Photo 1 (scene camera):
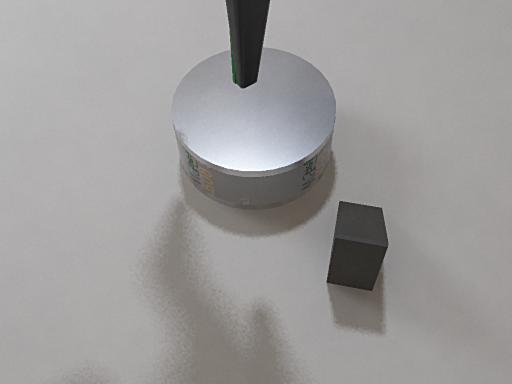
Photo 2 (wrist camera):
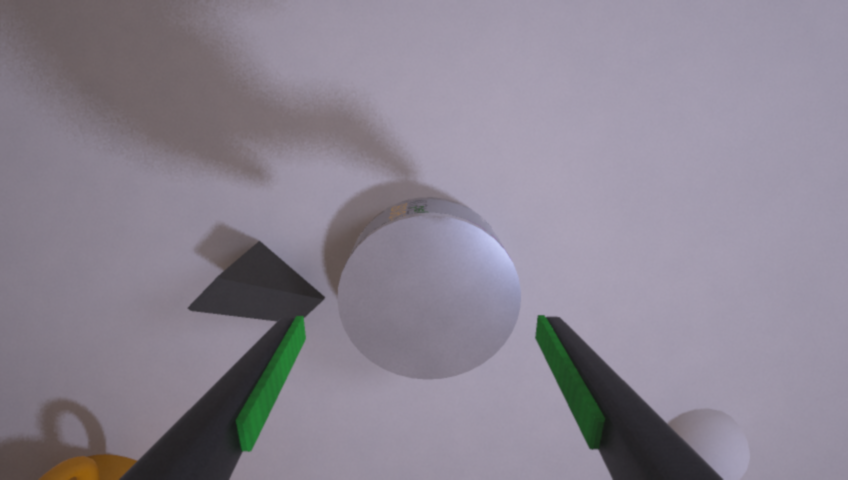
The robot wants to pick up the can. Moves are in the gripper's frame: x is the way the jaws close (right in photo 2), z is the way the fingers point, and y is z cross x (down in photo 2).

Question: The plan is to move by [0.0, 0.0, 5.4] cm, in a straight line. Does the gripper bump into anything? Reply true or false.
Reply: false

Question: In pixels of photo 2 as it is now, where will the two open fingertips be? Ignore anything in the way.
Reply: [342, 255] and [498, 254]

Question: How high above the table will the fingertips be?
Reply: 4.7 cm
